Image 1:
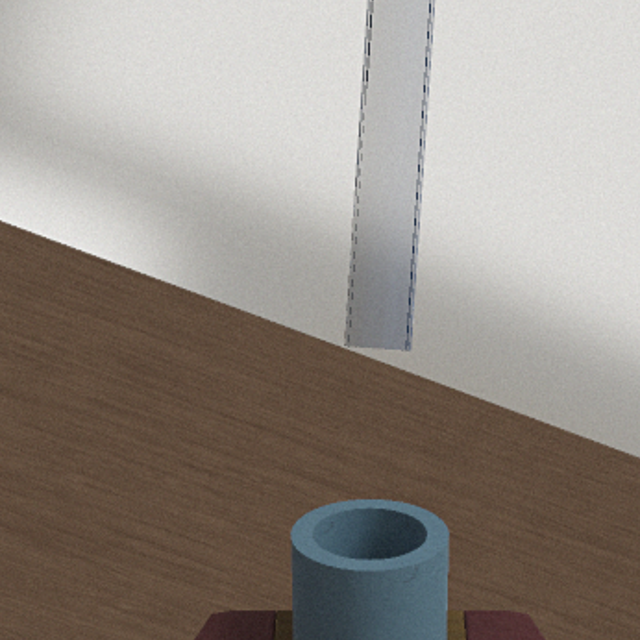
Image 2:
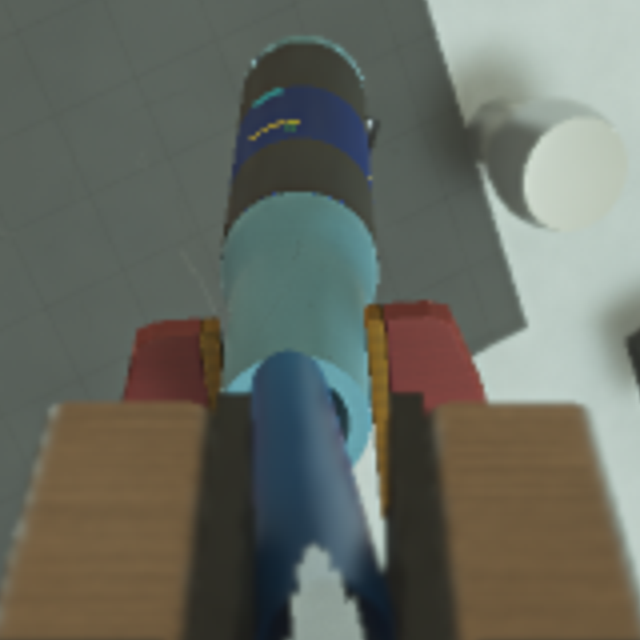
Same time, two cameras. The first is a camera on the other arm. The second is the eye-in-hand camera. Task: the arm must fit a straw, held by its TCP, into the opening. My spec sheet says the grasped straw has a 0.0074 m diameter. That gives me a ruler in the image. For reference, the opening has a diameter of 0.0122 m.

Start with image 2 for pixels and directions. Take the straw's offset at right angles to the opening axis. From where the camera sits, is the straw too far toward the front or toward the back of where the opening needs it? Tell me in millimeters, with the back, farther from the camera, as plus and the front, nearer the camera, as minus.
-13 mm

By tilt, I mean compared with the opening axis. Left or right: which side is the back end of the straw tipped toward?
Right

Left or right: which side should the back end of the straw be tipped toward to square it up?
Left

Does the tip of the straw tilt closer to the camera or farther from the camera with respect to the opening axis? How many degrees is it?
17.8 degrees farther

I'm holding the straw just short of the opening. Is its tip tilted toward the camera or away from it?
Away from the camera.

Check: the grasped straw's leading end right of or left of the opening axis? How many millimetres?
1 mm left

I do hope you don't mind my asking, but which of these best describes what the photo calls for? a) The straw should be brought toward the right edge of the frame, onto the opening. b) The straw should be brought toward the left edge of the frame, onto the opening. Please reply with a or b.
a
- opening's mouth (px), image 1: (369, 532)
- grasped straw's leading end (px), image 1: (377, 348)
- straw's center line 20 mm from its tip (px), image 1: (390, 166)
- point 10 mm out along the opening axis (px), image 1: (369, 446)
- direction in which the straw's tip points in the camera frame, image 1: [-0.07, 1.00, 0.06]
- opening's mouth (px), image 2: (294, 424)
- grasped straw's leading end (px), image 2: (289, 388)
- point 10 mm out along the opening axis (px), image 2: (293, 470)
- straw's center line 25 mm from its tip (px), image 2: (296, 436)
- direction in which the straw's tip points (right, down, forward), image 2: [-0.04, -0.19, 0.98]
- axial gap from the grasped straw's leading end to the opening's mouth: 16 mm
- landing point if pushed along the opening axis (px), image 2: (291, 318)
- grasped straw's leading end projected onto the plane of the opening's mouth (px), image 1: (377, 483)

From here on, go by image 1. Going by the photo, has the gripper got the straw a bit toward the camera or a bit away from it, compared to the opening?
A bit away from the camera, 13 mm.

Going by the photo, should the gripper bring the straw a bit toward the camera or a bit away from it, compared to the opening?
A bit toward the camera, 13 mm.
